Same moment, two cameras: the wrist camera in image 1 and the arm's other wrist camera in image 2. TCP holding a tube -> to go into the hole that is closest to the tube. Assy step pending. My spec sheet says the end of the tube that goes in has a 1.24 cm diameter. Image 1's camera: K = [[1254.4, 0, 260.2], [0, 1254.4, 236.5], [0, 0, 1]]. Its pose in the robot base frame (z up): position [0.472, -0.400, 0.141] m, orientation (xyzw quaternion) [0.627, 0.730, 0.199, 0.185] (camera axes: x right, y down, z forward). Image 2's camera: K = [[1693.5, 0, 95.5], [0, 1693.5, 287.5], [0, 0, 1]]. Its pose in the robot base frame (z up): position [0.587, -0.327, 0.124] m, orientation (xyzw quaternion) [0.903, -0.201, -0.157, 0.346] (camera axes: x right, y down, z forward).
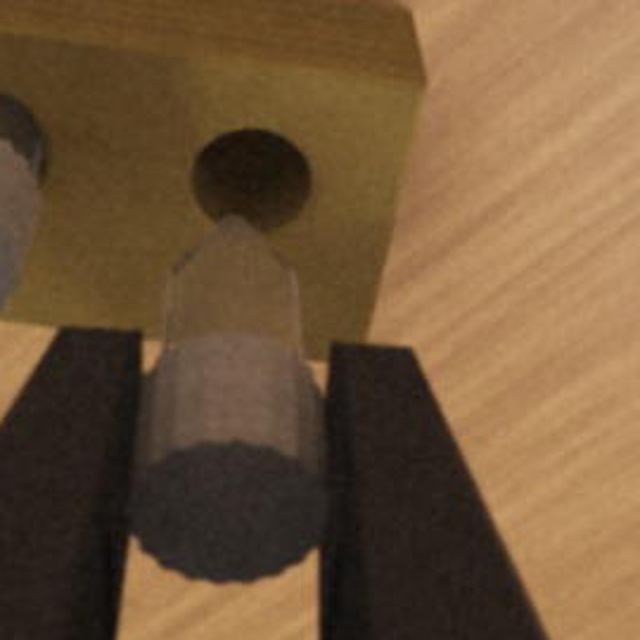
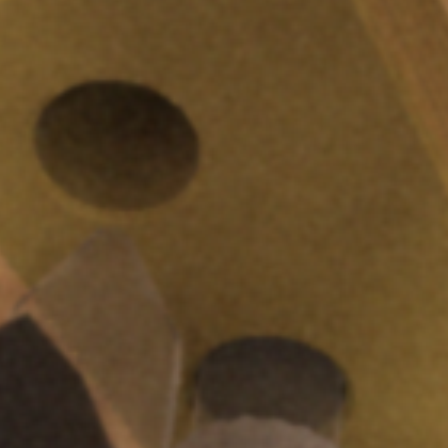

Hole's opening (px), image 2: [115, 154]
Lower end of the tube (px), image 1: [233, 228]
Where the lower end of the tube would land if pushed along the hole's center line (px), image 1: [236, 186]
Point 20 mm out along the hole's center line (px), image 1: [245, 291]

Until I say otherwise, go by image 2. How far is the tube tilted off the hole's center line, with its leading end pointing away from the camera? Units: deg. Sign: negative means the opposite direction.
2.7

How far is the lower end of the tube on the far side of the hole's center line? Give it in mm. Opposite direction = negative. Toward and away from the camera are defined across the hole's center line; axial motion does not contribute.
1.1

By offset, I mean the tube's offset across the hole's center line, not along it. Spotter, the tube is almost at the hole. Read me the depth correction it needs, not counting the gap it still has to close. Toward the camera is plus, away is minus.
+1.1 mm
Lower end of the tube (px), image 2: [111, 242]
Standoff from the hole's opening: 8.6 mm
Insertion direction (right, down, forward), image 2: [0.14, -0.69, 0.71]
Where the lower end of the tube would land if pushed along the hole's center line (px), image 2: [127, 168]
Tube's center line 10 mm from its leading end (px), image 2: [93, 335]
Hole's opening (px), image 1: [251, 186]
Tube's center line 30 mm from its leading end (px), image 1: [229, 432]
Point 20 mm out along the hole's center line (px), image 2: [74, 340]

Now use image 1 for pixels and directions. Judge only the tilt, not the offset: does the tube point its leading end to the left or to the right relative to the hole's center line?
Left

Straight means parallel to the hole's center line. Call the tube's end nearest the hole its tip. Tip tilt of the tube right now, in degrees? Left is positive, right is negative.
+1.7°
